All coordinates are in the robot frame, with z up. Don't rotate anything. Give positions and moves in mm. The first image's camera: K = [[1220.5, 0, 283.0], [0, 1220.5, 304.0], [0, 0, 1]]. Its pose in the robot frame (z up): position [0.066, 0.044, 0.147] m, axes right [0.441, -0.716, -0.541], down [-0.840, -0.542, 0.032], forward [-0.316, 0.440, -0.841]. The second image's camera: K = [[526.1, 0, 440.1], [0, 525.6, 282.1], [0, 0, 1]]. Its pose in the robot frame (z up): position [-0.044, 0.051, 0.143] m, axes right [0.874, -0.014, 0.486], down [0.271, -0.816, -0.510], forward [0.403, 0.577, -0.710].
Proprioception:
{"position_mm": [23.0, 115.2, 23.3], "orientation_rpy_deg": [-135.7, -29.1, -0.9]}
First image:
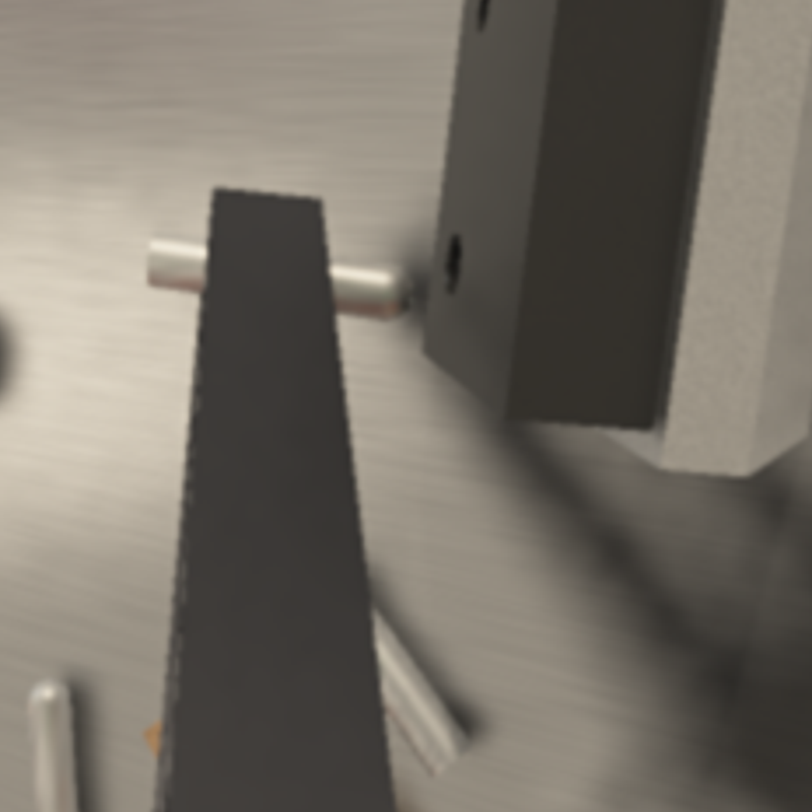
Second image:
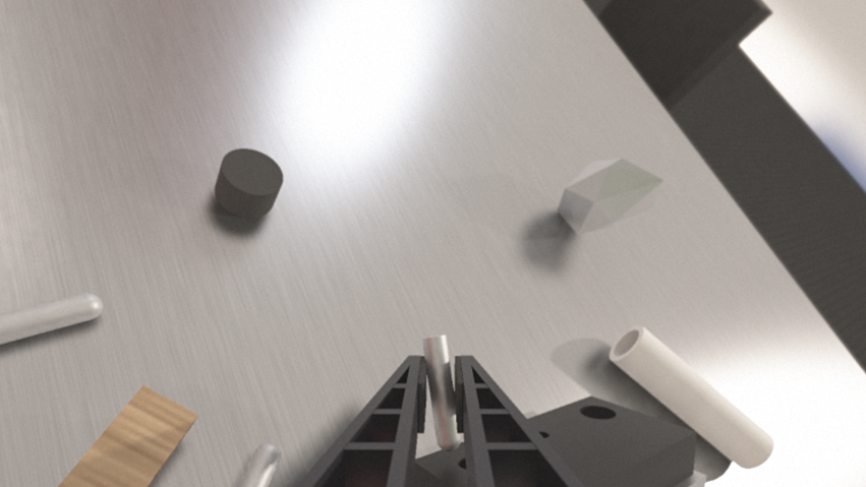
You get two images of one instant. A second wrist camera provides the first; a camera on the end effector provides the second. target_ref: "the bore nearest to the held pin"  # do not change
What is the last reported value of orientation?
[-135.7, -29.1, -0.9]

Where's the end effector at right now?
[23.0, 115.2, 23.3]

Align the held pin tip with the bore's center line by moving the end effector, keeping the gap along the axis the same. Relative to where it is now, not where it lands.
[4.9, -0.1, 2.8]
